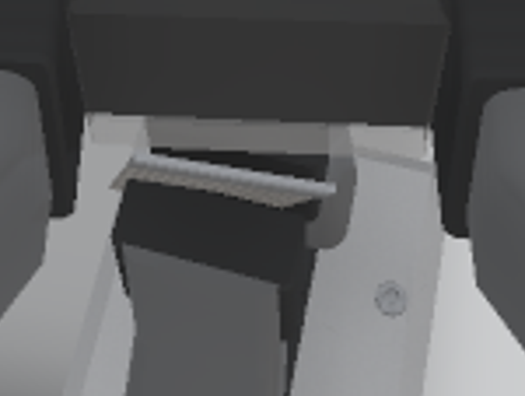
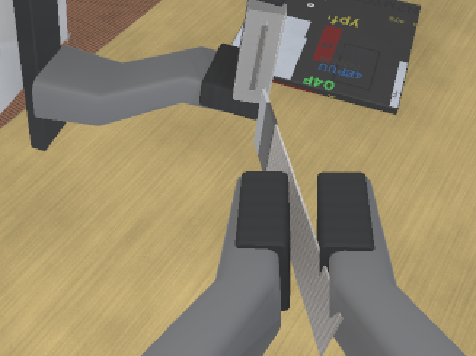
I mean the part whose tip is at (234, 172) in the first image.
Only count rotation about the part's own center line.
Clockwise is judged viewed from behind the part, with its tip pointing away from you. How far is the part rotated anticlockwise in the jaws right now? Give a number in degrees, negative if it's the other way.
-10
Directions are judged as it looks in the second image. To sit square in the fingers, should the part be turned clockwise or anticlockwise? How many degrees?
Anticlockwise, 10°
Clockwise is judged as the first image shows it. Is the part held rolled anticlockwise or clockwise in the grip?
Anticlockwise
